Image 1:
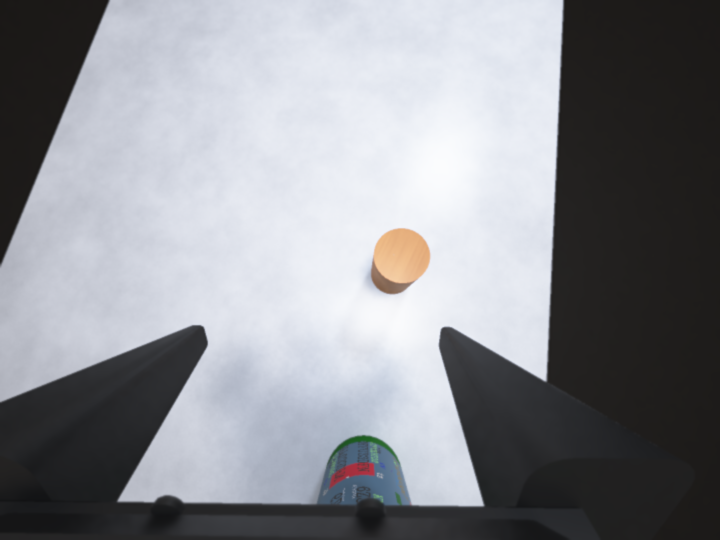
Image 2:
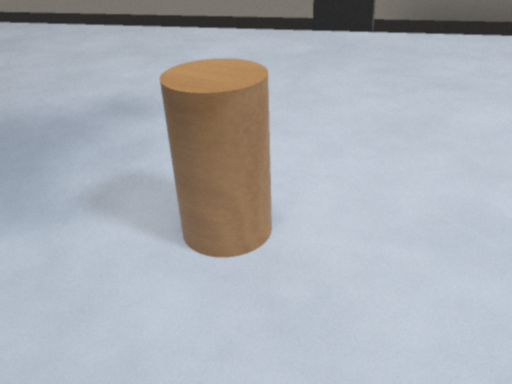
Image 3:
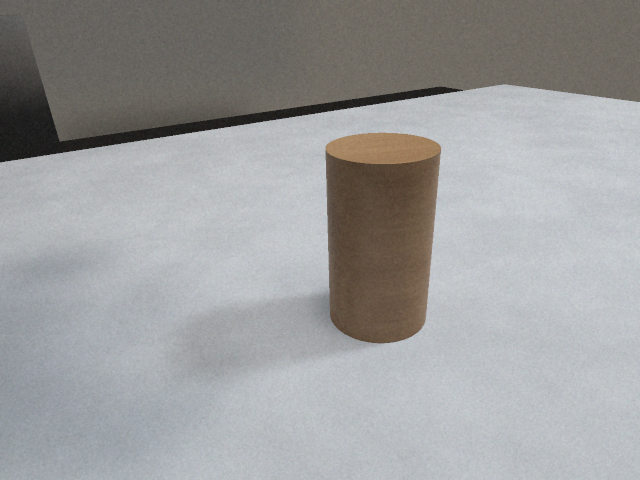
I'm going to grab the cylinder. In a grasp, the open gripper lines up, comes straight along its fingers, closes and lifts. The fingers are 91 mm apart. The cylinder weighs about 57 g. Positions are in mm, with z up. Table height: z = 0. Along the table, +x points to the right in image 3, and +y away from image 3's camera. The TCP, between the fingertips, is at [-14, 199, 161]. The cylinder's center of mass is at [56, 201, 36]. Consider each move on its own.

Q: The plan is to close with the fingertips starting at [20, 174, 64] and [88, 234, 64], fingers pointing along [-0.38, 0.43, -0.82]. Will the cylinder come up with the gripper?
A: Yes

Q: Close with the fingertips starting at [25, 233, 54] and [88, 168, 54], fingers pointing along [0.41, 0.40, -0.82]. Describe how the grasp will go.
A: It's held firmly, and lifts cleanly.

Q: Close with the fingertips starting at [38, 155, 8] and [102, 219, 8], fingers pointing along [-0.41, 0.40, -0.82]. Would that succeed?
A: No.
